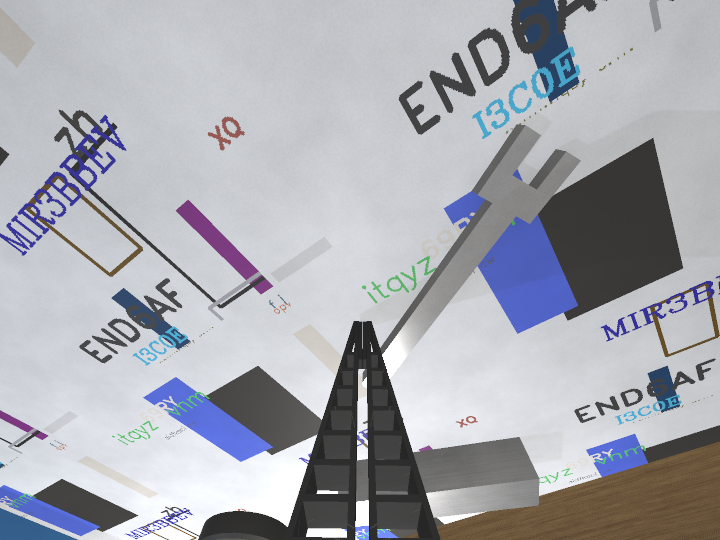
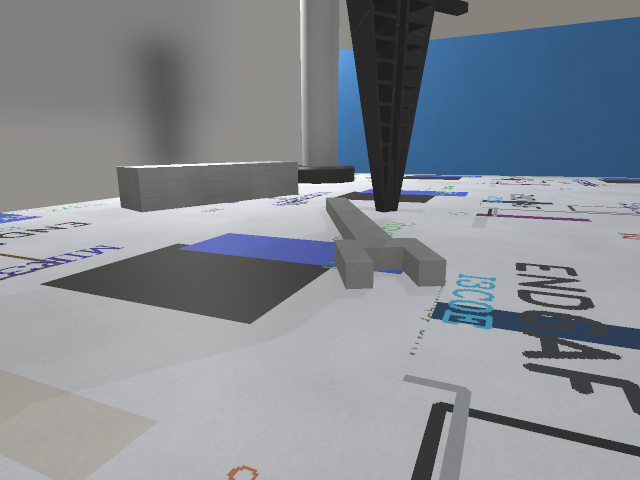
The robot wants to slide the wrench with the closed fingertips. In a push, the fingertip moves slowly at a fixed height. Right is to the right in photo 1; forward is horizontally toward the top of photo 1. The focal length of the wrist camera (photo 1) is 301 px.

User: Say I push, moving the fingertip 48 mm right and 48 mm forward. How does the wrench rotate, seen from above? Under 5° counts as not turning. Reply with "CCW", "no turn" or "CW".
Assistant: no turn
